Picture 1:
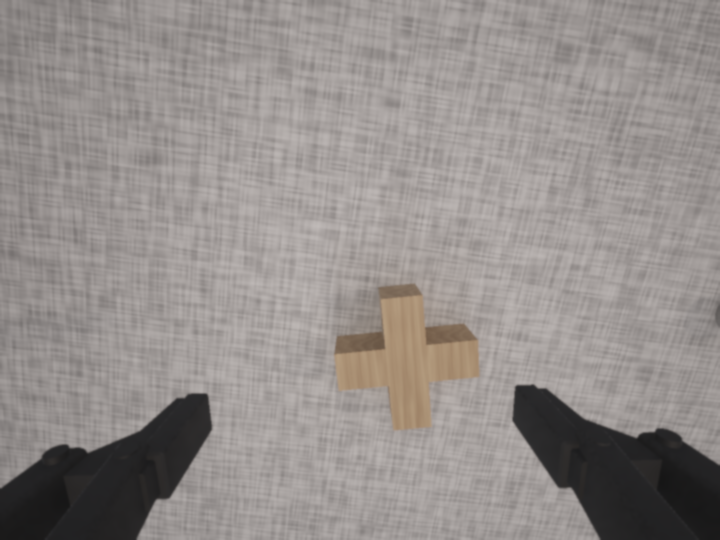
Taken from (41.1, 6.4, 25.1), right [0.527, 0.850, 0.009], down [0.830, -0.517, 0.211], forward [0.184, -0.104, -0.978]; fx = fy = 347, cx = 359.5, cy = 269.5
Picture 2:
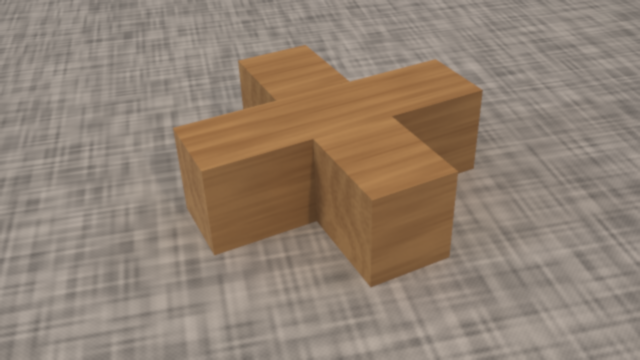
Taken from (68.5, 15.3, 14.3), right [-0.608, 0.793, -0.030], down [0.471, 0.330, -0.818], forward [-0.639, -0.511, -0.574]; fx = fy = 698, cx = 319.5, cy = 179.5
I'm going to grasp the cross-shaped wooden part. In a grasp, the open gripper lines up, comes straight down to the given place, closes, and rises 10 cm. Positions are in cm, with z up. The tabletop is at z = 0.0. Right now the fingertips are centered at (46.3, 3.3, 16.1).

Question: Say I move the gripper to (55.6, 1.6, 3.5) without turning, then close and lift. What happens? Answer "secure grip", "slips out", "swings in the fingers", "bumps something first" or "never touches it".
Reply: never touches it
